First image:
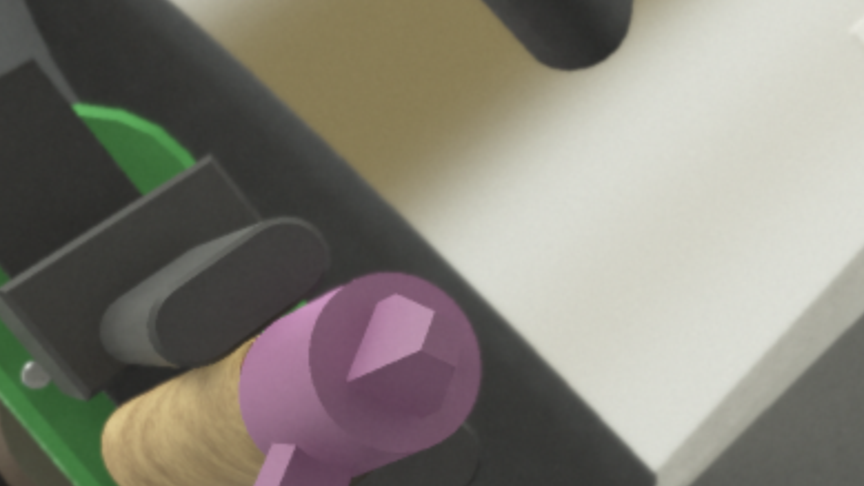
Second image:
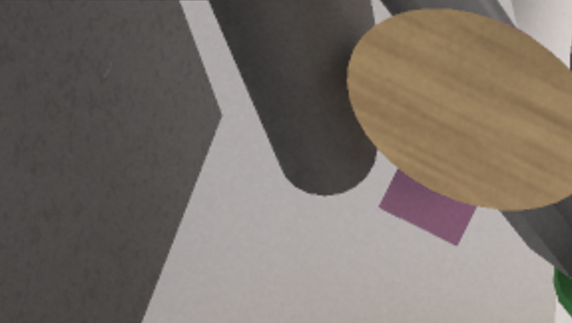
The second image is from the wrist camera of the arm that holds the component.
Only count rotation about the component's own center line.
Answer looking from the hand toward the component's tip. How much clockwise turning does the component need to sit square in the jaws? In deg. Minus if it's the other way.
-26.3
